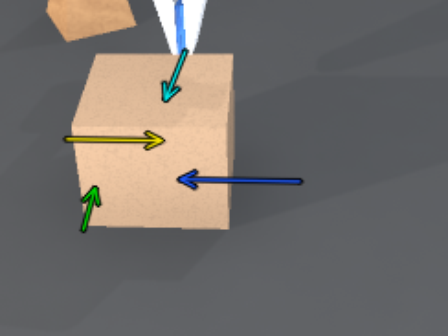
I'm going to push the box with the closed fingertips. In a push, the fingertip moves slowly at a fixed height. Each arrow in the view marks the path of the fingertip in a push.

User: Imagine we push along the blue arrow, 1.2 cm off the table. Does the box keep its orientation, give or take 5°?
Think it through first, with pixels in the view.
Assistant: The push goes from [300, 181] to [180, 179].
In the view, it goes mostly left.
The center of mass is at [160, 139]. Projected to the push's height, it's at [162, 166].
The push's line passes below the center of mass.
Pushing left, below the center of mass, turns it clockwise.
Answer: No.
